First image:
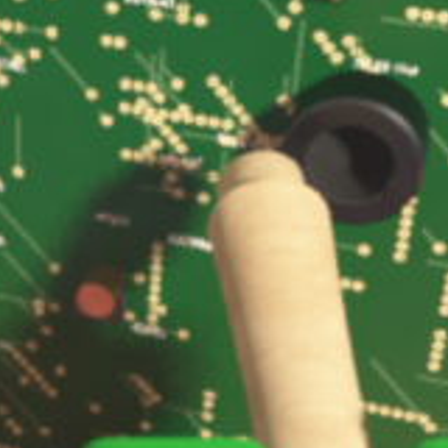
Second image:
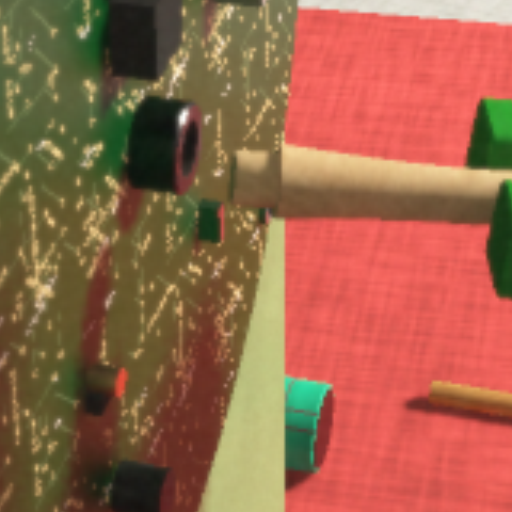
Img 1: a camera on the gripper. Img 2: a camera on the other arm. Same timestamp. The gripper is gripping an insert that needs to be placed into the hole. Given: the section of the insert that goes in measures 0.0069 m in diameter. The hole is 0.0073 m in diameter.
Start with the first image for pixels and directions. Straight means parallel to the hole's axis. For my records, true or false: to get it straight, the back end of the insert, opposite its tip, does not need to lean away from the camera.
True

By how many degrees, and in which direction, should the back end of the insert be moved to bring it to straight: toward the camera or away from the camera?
5°, toward the camera

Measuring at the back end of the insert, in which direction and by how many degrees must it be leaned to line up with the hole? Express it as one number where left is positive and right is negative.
+20°

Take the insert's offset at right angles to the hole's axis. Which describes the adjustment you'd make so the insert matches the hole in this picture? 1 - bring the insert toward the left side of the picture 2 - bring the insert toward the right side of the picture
2

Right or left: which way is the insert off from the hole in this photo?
It's off to the left.

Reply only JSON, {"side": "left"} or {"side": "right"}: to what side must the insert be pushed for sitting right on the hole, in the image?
{"side": "right"}
